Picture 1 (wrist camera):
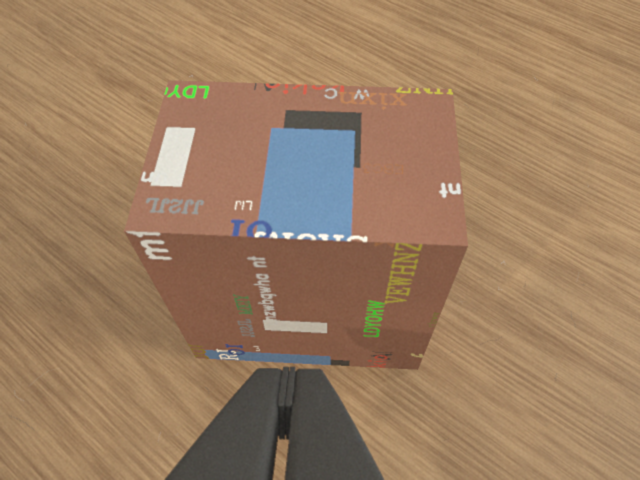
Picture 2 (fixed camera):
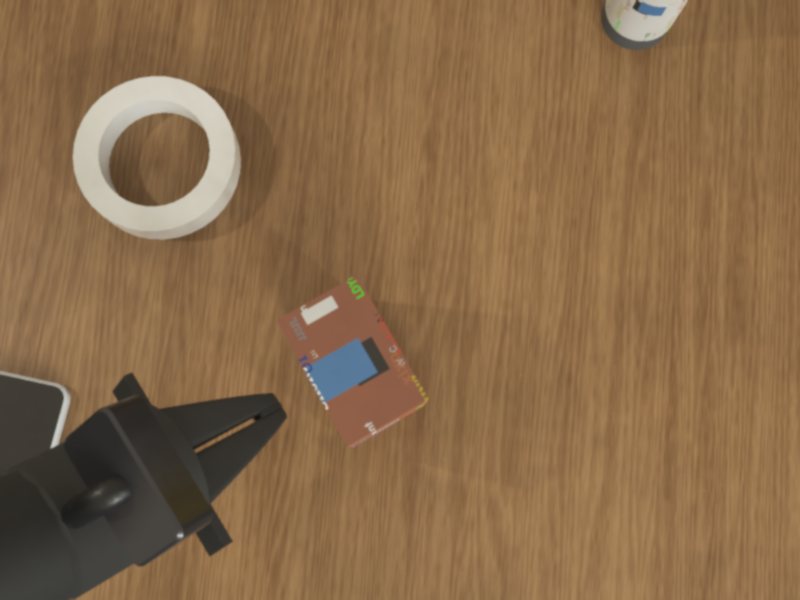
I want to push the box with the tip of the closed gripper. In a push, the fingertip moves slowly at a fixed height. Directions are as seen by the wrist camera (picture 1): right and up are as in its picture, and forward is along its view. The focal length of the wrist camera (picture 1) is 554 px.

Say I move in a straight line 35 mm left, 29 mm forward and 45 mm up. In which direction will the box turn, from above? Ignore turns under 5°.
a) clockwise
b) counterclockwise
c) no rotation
a

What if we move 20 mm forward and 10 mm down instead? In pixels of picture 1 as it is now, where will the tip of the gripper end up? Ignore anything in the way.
[293, 397]

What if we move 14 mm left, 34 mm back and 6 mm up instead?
[211, 394]

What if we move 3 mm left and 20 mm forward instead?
[282, 365]

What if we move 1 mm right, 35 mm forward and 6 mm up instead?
[297, 339]
